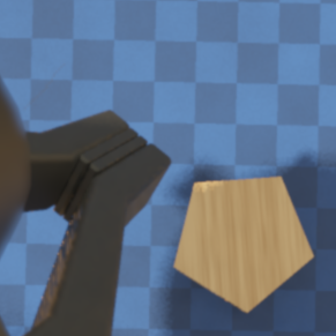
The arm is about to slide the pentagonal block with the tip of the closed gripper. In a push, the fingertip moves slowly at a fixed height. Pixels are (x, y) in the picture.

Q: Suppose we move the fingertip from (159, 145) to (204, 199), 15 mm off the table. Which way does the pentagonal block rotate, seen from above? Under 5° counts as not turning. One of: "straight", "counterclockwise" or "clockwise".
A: straight
